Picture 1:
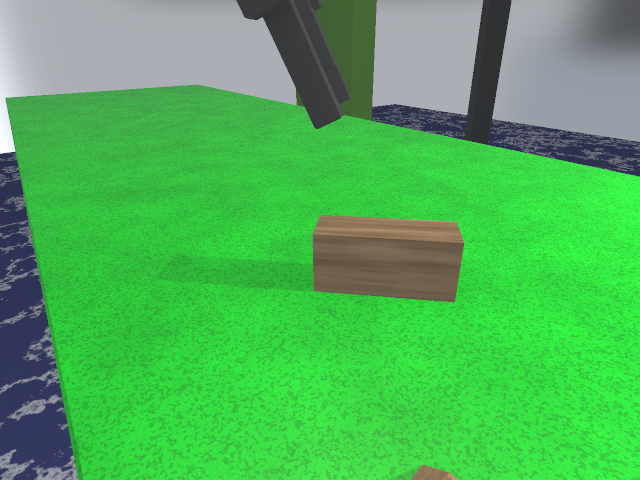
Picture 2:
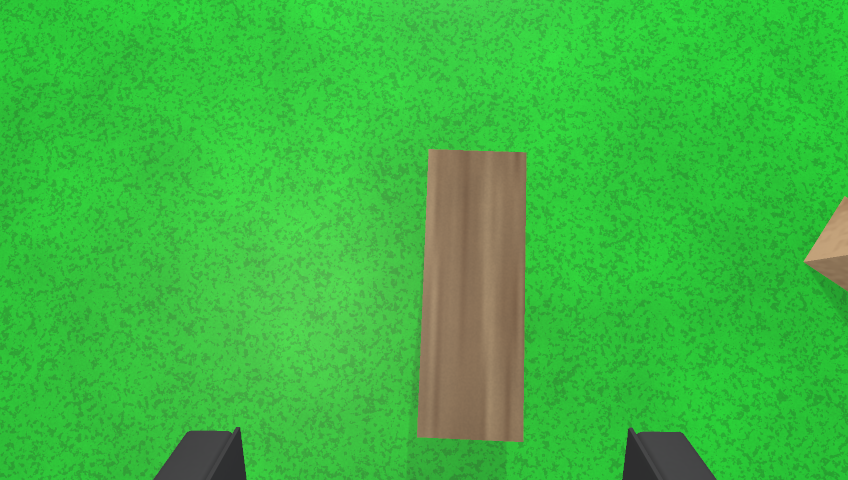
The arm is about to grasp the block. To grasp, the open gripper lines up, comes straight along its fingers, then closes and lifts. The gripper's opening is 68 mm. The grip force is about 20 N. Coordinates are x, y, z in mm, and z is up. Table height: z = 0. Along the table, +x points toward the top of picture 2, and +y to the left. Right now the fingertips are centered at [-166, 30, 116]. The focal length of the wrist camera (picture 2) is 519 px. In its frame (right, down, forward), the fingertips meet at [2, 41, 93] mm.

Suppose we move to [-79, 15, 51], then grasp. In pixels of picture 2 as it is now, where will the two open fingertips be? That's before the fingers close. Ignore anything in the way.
[374, 132] and [581, 131]

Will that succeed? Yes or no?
No

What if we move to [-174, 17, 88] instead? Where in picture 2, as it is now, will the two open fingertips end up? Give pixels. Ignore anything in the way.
[339, 470] and [636, 471]

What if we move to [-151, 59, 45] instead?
[237, 355] and [449, 355]

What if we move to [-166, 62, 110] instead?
[90, 456] and [445, 457]
